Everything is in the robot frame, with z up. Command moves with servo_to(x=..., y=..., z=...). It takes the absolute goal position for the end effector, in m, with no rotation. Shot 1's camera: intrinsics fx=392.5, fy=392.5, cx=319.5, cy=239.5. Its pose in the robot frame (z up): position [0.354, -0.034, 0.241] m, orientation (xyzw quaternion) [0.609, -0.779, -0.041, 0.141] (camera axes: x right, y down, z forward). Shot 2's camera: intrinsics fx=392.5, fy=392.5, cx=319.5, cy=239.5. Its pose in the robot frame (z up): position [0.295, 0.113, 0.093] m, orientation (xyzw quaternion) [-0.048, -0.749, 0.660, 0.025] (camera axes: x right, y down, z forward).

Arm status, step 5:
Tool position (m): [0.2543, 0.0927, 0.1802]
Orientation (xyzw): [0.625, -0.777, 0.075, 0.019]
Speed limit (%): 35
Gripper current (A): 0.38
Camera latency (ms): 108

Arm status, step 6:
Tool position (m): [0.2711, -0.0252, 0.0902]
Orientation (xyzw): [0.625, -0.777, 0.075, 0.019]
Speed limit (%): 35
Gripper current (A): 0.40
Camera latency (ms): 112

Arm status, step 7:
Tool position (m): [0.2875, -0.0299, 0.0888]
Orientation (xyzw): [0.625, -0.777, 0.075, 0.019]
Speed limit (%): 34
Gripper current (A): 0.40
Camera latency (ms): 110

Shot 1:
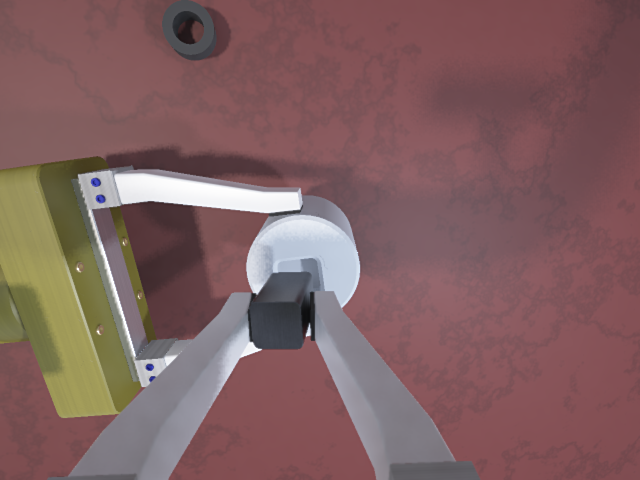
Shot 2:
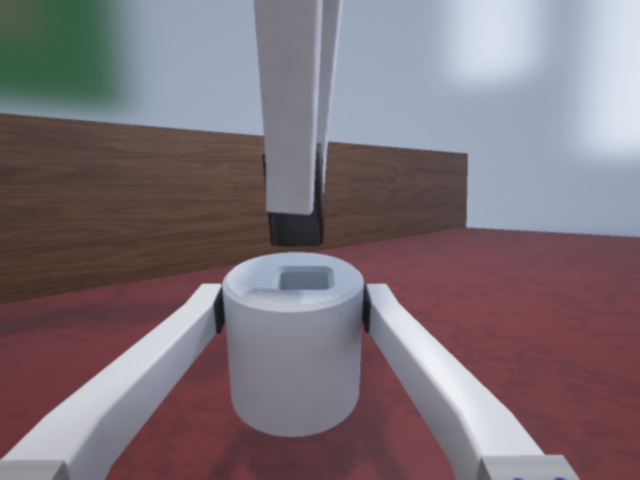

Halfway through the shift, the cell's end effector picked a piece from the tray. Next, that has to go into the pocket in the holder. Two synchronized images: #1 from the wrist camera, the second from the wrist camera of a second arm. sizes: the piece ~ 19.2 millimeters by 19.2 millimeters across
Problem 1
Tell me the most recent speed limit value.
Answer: 34%
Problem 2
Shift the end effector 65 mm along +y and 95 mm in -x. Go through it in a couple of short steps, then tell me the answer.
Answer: Now at [0.2875, -0.0299, 0.0888]
Move by [-0.0950, 0.0650, 0.0000]
x: 0.2875 - 0.0950 = 0.1925
y: -0.0299 + 0.0650 = 0.0351
z: 0.0888 + 0.0000 = 0.0888
Answer: servo_to(x=0.1925, y=0.0351, z=0.0888)
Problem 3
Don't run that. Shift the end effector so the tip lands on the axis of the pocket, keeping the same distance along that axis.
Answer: servo_to(x=0.2857, y=-0.0314, z=0.0891)
